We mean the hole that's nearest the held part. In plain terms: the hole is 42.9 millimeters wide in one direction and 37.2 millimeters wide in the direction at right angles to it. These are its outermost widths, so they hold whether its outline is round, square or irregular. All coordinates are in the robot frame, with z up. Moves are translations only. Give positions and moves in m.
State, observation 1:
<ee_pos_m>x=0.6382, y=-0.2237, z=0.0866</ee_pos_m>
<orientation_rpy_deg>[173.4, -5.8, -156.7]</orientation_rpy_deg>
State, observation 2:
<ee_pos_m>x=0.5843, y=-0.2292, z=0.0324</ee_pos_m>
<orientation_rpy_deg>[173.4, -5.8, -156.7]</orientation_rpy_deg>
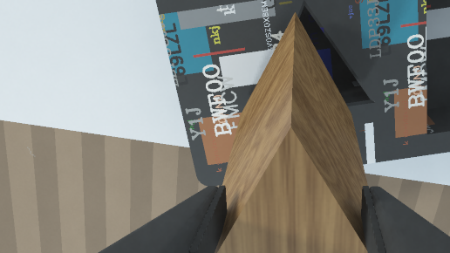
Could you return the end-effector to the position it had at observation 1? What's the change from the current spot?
x=0.0539, y=0.0055, z=0.0542
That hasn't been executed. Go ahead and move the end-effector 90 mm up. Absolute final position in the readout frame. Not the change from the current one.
x=0.5843, y=-0.2292, z=0.1224
